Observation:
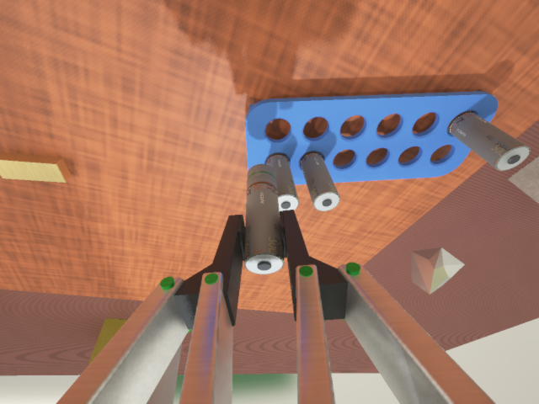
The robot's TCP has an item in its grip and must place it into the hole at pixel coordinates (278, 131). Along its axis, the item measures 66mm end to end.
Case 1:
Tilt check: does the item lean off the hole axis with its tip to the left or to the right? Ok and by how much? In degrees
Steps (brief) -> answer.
Tip at [261, 175]
50 mm back along its center line: [263, 237]
If it were straight, that would be at [268, 237]
The difference has a component of 5.1 px to the left
At about 2.02 px/mm, that's 5.1 / 2.02 = 2.5 mm
Its back end leans asin(2.5 / 50) = 3° that way, so its tip points to the right
=> right, 3 deg

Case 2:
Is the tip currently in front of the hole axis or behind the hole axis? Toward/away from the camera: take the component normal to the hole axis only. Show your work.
Tip at [261, 175], hole at [278, 131]
Gap along the axis ≈ 36.0 mm
Pushed straight in, it lands at [258, 145]
Its miss has a component of 9.6 px away from the viewer
Scale that way ≈ 1.22 px/mm
Offset = 9.6 / 1.22 = 7.9 mm
=> behind

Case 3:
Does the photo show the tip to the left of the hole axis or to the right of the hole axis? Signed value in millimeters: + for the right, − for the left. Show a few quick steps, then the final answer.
Tip at [261, 175], hole at [278, 131]
Gap along the axis ≈ 36.0 mm
Pushed straight in, it lands at [258, 145]
Its miss has a component of 22.7 px to the left
Scale that way ≈ 1.36 px/mm
Offset = 22.7 / 1.36 = 16.7 mm
=> -16.7
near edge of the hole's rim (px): [276, 119]
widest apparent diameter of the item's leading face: 28 px
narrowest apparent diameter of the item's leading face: 22 px
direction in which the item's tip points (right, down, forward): [-0.03, -0.70, 0.71]
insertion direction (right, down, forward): [-0.08, -0.70, 0.71]
